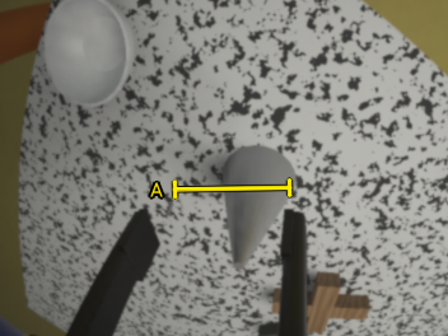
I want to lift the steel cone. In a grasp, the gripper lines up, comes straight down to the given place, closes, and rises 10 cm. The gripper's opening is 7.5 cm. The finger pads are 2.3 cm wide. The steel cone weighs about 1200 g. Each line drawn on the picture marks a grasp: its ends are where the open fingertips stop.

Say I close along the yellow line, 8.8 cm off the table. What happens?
The fingers miss it, and close on air.
